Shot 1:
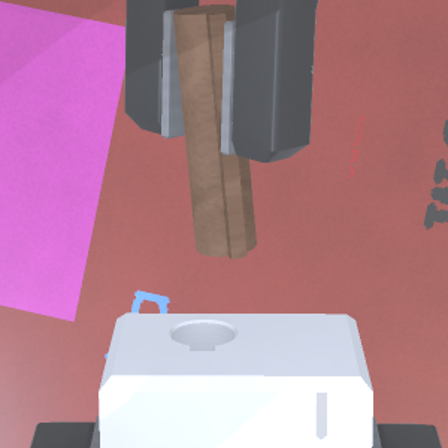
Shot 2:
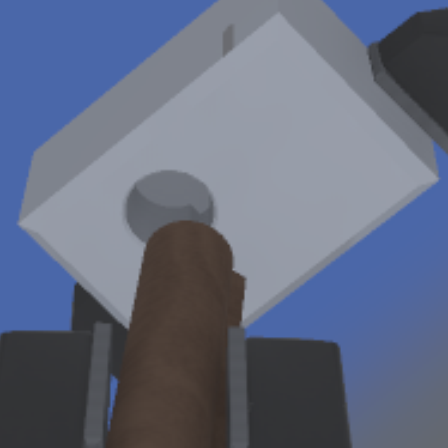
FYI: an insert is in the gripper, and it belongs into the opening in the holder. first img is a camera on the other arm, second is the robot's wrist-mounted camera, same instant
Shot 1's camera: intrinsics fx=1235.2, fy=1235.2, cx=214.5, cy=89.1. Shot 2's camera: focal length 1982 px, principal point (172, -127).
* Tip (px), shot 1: (226, 246)
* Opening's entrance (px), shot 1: (203, 332)
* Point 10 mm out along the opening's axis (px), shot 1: (203, 259)
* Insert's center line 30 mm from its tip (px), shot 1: (204, 15)
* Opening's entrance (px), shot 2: (169, 213)
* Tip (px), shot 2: (188, 259)
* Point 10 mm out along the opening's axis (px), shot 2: (165, 269)
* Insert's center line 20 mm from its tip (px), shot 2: (164, 405)
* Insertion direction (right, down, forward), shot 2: [0.04, -0.33, 0.94]
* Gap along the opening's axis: 11.8 mm
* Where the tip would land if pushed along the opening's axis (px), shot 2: (192, 193)
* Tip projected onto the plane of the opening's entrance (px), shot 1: (226, 332)

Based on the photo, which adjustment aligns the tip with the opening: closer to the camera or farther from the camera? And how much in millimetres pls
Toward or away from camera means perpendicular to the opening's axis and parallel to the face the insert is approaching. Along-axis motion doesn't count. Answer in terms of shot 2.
Farther, 2.2 mm

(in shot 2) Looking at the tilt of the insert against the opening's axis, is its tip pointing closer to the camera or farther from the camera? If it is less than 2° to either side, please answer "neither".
Closer

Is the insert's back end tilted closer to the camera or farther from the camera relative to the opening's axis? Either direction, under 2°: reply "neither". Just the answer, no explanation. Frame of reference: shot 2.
Farther

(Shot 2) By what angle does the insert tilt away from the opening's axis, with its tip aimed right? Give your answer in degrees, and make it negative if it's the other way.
3.4

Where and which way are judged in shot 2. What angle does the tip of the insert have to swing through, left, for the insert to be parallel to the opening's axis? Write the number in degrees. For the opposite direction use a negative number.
3.4

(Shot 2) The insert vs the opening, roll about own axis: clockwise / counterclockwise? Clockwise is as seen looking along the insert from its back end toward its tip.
Counterclockwise
